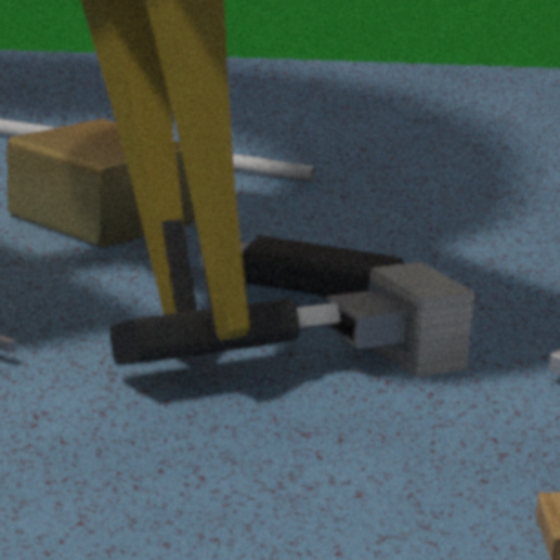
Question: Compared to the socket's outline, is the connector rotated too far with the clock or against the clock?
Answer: against
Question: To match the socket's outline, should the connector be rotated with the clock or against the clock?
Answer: with
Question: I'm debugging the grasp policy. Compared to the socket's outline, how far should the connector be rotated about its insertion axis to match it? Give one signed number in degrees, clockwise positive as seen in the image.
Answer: 26°
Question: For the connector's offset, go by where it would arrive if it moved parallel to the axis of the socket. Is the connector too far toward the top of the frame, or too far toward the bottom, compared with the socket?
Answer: Too far toward the top
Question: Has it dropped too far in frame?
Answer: No
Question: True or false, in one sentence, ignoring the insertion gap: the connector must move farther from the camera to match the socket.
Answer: False, it must not move farther from the camera.
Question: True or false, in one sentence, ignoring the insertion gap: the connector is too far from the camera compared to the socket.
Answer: True, it is too far from the camera.
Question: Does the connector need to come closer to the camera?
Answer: Yes.
